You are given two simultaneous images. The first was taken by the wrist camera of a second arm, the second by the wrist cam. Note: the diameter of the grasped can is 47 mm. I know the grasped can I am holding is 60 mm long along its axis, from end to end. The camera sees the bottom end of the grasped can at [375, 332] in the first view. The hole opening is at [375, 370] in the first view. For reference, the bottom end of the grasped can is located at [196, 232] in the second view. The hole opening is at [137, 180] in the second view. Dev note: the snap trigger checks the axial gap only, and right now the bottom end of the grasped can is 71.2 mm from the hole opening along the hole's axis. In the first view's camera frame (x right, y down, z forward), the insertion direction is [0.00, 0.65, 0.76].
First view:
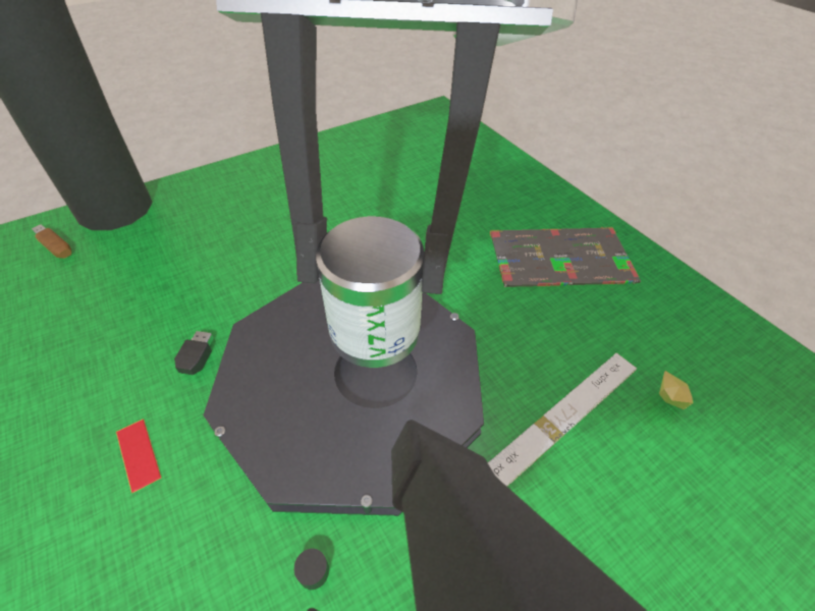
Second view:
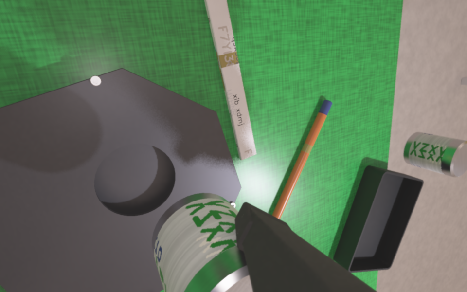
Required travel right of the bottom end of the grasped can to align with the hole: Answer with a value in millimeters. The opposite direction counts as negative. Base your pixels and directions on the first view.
-1.0
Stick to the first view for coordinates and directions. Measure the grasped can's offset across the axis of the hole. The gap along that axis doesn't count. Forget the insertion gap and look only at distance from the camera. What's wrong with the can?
Too close to the camera.
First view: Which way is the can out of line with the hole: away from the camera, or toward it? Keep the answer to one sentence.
It is out of line toward the camera.
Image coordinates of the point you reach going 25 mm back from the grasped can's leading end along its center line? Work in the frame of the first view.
[373, 301]
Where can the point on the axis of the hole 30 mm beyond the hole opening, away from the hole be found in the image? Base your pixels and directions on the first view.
[374, 344]
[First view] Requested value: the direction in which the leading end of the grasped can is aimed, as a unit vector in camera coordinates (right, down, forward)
[0.00, 0.65, 0.76]
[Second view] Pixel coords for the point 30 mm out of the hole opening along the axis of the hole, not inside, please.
[143, 197]
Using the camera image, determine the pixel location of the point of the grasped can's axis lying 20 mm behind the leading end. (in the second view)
[210, 254]
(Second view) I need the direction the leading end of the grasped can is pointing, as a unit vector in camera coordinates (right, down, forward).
[-0.45, -0.24, 0.86]
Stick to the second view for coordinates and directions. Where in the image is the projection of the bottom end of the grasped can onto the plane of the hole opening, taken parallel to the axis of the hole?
[166, 183]
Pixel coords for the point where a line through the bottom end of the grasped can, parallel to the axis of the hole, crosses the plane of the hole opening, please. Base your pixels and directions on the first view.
[378, 399]
